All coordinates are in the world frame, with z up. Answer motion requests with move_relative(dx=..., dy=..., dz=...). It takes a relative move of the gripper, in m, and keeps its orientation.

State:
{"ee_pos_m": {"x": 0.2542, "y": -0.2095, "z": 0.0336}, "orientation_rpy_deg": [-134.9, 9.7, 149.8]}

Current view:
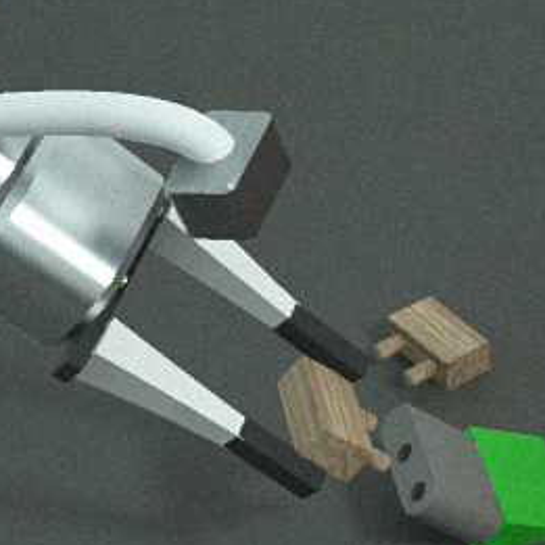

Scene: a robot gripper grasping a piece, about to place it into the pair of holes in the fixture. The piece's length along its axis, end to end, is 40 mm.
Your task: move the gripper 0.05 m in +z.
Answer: move_relative(dx=0.0000, dy=0.0000, dz=0.0500)
